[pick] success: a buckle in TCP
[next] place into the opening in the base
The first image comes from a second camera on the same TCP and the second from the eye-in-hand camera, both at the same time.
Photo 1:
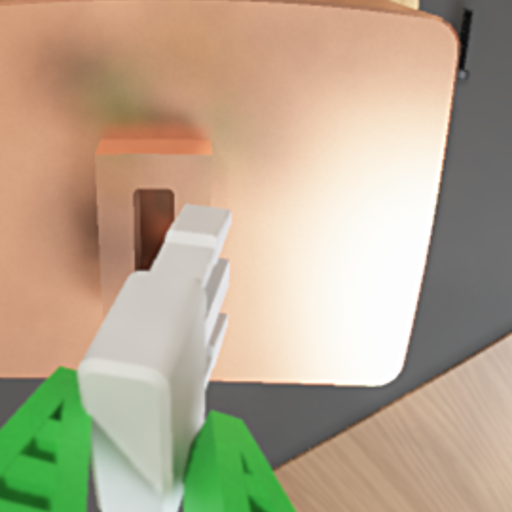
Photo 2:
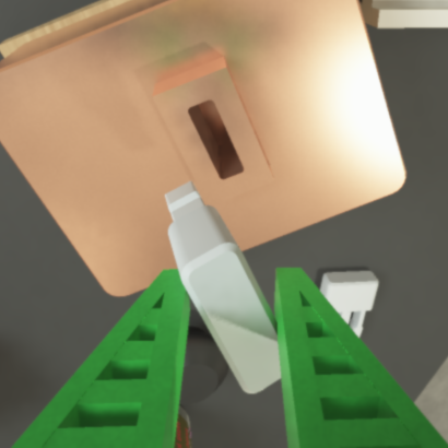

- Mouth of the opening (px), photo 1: (154, 248)
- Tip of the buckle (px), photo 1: (207, 267)
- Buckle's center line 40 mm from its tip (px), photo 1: (131, 449)
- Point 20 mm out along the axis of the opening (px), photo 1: (149, 297)
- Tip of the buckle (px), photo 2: (197, 224)
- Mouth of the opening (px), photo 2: (216, 141)
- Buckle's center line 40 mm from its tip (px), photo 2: (240, 318)
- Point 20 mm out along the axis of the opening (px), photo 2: (220, 176)
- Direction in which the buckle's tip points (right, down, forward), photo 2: [-0.30, -0.19, 0.93]
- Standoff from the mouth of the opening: 24.1 mm
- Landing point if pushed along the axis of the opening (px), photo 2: (197, 175)
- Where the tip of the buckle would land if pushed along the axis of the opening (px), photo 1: (203, 211)

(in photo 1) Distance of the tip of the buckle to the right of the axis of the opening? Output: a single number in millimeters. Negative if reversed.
9.4

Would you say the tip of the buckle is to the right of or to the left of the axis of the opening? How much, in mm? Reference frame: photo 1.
Right, 9.4 mm

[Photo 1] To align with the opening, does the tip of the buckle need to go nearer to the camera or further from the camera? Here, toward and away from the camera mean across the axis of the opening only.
Further

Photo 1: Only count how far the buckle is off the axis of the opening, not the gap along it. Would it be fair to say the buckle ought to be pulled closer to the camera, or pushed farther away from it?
pushed

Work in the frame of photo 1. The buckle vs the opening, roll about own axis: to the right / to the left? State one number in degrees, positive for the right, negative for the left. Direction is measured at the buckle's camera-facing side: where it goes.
-1

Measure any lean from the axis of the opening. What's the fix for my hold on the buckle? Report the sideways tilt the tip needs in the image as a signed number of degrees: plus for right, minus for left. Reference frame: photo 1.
-14°

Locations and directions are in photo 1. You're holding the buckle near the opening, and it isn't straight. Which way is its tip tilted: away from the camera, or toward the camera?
toward

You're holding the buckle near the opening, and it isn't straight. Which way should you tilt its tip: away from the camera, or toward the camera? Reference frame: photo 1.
away

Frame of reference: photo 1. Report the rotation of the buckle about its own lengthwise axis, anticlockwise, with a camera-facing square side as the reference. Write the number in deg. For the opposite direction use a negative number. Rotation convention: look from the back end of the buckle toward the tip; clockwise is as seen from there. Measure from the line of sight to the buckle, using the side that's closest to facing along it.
18

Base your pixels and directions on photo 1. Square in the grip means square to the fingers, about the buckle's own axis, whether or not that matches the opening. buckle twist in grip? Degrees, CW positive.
-25°

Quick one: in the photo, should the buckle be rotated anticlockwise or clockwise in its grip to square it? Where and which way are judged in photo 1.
It should be rotated clockwise in its grip.

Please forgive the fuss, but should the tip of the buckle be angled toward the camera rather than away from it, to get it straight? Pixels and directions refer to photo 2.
Yes

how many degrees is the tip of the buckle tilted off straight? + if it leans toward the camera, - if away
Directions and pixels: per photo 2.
-12°

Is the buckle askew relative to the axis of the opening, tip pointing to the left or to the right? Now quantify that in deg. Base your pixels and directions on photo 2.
Left, 11°

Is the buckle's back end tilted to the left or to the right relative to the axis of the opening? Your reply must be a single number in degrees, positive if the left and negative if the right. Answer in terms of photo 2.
-11
